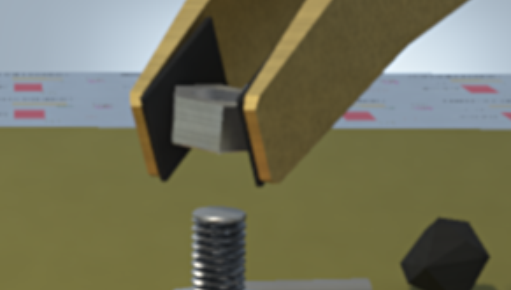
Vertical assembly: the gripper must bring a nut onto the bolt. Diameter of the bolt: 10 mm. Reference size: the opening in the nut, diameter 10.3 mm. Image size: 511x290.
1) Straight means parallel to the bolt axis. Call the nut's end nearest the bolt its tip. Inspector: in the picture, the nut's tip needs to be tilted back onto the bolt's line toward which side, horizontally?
Right

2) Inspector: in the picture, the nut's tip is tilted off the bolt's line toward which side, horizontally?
Left

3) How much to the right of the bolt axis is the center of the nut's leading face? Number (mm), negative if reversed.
-0.6

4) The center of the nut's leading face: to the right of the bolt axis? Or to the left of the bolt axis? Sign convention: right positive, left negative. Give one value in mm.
-0.6

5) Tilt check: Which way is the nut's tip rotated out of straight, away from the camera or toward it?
The tip is rotated 2.0° away from the camera.

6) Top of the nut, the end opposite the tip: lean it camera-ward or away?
Away
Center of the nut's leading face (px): (216, 141)
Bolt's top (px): (219, 212)
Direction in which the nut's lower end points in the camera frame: [-0.07, 0.99, 0.15]
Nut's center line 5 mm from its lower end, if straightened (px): (217, 114)
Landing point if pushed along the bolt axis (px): (215, 212)
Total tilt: 4.5°
